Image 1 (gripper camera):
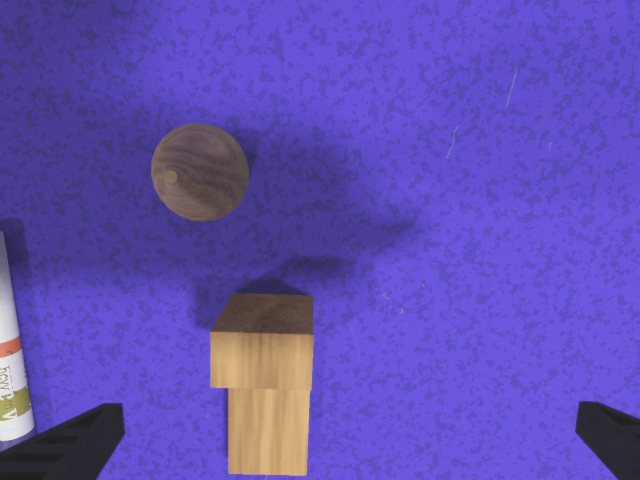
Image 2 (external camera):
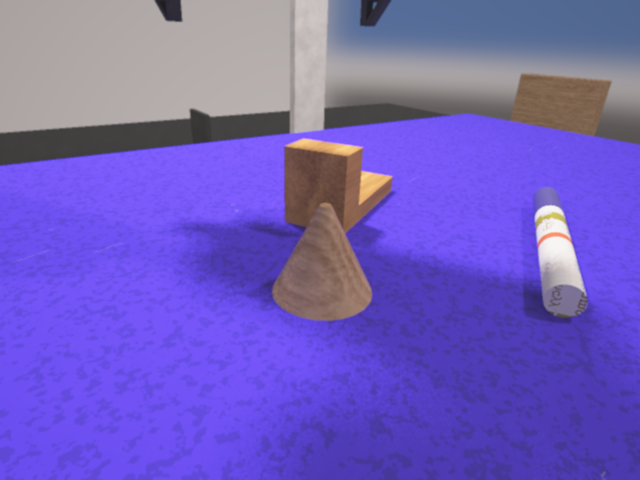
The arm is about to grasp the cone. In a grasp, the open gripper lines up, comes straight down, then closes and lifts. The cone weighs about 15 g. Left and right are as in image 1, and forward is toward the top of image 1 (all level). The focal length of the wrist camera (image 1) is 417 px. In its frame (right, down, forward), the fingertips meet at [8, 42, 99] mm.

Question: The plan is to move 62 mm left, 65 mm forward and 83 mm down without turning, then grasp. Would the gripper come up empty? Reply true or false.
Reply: true

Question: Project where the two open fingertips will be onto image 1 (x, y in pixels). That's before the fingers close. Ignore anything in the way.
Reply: [44, 146] and [315, 148]

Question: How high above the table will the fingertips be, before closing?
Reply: 26 mm

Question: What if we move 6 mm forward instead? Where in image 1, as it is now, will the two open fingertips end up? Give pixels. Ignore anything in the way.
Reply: [121, 396] and [579, 394]

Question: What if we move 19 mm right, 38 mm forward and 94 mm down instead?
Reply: [254, 209] and [497, 210]

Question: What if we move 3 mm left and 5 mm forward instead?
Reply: [107, 399] and [565, 398]

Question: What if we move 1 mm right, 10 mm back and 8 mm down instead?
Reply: [145, 436] and [558, 434]
